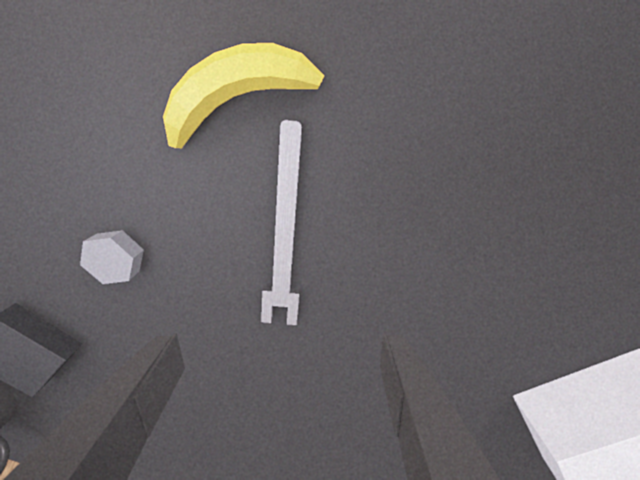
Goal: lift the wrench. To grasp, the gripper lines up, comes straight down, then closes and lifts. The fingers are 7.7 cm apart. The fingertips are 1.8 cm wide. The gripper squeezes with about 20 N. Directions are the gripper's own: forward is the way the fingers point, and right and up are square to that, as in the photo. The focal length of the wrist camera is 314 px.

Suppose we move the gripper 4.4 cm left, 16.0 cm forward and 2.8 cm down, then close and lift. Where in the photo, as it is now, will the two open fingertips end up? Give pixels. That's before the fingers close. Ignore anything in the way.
(211, 247) and (297, 246)

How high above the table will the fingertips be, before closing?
0.3 cm

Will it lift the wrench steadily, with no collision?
Yes

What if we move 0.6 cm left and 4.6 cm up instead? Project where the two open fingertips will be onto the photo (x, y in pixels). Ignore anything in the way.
(138, 241) and (373, 239)

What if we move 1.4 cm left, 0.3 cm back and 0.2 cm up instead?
(138, 352) and (344, 351)

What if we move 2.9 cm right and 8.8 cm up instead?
(227, 102) and (507, 99)

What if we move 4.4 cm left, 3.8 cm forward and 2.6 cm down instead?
(137, 338) and (282, 337)

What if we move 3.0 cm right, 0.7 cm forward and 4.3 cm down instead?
(270, 413) and (438, 413)

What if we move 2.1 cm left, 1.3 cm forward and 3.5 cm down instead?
(161, 390) and (325, 390)

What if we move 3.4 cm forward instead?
(209, 301) and (369, 300)

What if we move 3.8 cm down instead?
(197, 419) and (375, 418)
